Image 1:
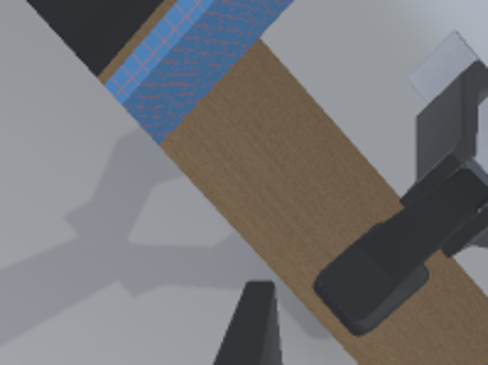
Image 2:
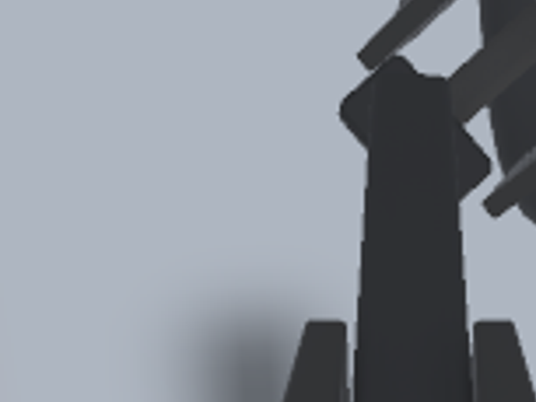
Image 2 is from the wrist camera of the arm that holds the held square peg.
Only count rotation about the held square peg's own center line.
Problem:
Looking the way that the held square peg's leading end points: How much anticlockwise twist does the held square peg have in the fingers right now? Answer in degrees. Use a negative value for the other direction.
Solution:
-5
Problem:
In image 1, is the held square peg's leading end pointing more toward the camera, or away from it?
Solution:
Toward
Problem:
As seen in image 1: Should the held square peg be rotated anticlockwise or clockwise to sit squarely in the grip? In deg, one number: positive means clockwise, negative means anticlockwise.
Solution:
+5
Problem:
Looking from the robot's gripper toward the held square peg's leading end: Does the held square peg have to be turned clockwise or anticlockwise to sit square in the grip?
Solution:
Anticlockwise
